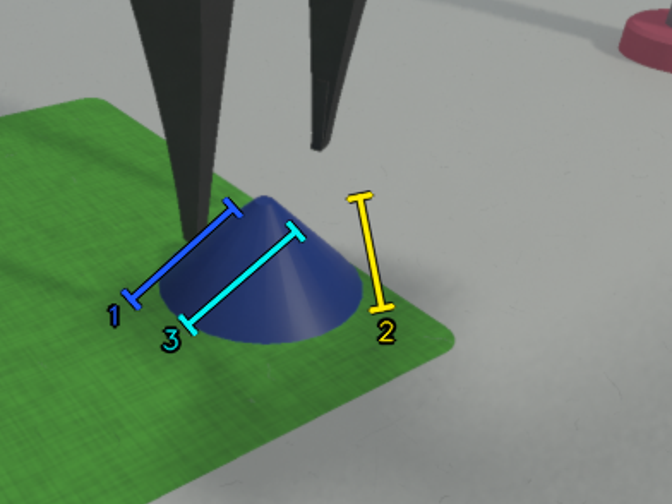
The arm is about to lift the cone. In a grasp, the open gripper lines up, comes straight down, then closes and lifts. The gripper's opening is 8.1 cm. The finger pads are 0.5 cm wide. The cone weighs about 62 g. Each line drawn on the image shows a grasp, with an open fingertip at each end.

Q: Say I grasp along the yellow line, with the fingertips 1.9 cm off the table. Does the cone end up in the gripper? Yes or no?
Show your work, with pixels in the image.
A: Open fingertips: (381, 308) and (359, 197)
Way in: clear.
Between the pads: nothing. They close 1.7 cm short of it.
Answer: No
